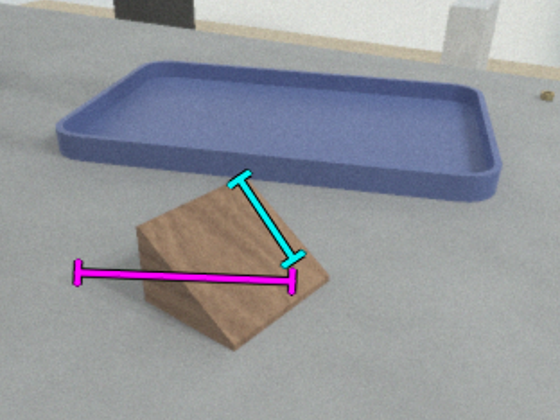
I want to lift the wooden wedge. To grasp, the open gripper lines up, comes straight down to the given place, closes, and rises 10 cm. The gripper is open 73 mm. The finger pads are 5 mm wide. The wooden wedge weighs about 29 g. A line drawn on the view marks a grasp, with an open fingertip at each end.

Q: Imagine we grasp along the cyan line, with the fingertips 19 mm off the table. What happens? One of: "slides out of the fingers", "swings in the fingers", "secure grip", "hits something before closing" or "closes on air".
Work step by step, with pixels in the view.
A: Open fingertips: (239, 179) and (293, 259)
Way in: clear.
The fingers overlap it by 10 mm from their tips.
They meet a corner or a slope.
That's too steep for friction to hold.
Answer: slides out of the fingers
